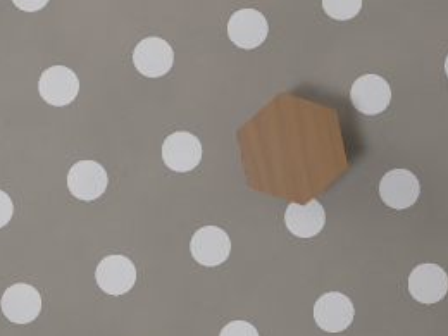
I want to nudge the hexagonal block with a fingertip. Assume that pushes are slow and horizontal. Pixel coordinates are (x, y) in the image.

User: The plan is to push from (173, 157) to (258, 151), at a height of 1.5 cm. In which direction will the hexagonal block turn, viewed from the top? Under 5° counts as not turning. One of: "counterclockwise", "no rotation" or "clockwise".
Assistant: no rotation
